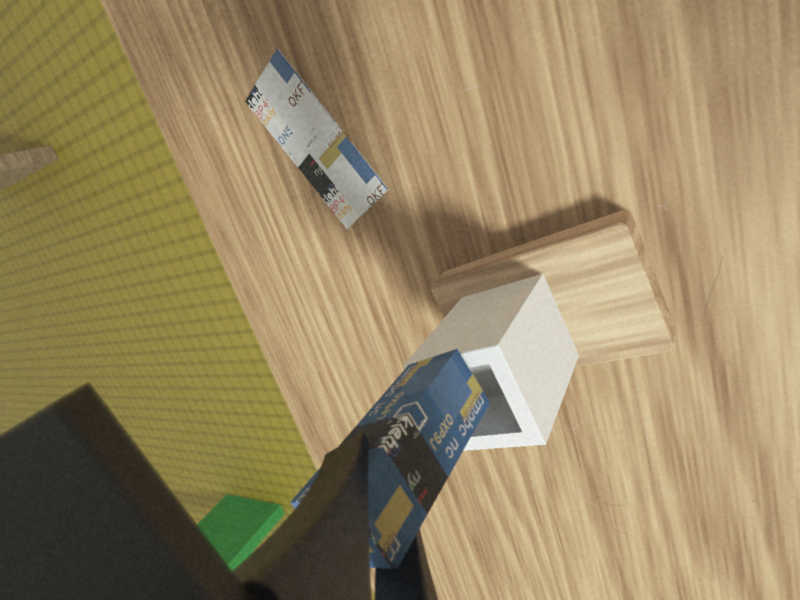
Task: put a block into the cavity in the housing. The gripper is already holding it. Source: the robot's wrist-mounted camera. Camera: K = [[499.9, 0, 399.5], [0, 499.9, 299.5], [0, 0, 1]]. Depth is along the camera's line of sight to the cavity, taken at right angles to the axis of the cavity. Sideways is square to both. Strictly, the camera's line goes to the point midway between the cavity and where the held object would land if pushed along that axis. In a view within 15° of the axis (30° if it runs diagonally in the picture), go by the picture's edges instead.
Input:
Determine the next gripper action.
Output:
Twist the block 5° clockwise, as seen from its back end. Move the block 11.0 mm right and 3.1 mm away from the camera. Then guide it straight in.

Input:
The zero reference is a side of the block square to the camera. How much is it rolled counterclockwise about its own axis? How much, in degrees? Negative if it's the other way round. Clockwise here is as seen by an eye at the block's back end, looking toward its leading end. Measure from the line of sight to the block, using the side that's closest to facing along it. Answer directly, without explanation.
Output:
-30

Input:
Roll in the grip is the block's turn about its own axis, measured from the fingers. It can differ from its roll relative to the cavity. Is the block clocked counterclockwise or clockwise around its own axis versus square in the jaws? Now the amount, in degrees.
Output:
0°

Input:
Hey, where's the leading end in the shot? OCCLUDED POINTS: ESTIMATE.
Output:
(448, 383)

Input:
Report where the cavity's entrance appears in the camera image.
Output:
(471, 403)

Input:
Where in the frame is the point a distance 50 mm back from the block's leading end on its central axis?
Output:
(380, 478)

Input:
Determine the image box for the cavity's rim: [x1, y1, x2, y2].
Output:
[422, 363, 522, 438]

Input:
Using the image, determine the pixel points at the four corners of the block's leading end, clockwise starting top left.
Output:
(408, 364), (457, 348), (490, 402), (439, 414)

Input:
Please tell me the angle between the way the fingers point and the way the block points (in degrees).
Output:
37°

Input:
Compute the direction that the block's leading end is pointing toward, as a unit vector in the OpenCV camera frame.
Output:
[0.47, -0.43, 0.77]

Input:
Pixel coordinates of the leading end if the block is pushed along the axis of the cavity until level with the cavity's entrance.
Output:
(449, 381)

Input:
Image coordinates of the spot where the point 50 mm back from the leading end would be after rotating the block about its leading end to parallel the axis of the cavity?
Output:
(380, 479)
